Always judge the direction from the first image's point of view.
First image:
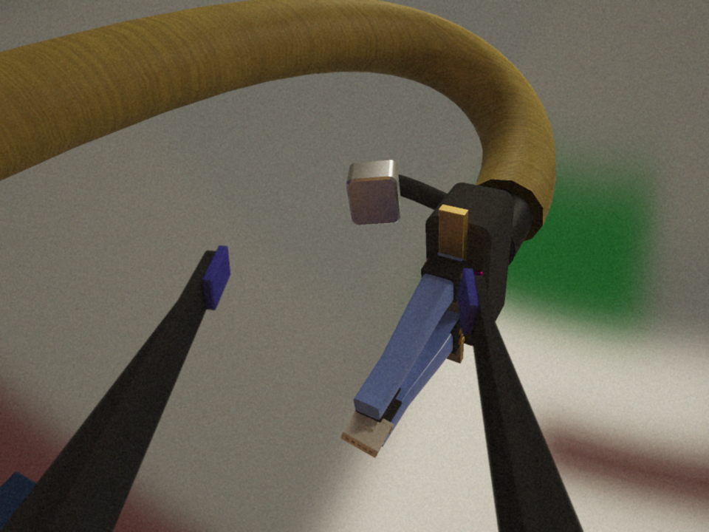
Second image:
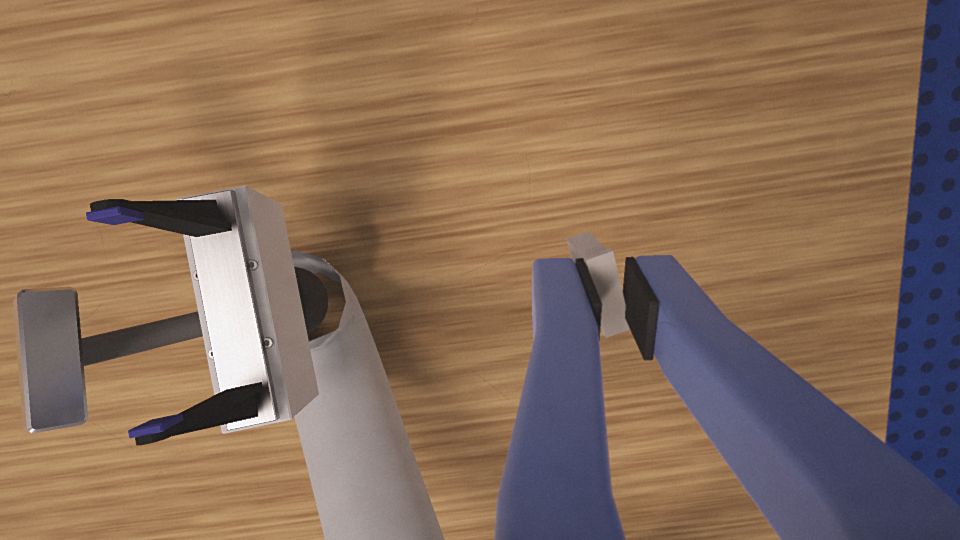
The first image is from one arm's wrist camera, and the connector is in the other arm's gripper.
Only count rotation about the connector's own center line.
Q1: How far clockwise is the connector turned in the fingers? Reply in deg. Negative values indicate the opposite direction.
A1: 15
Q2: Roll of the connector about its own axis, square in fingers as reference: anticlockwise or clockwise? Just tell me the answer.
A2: clockwise
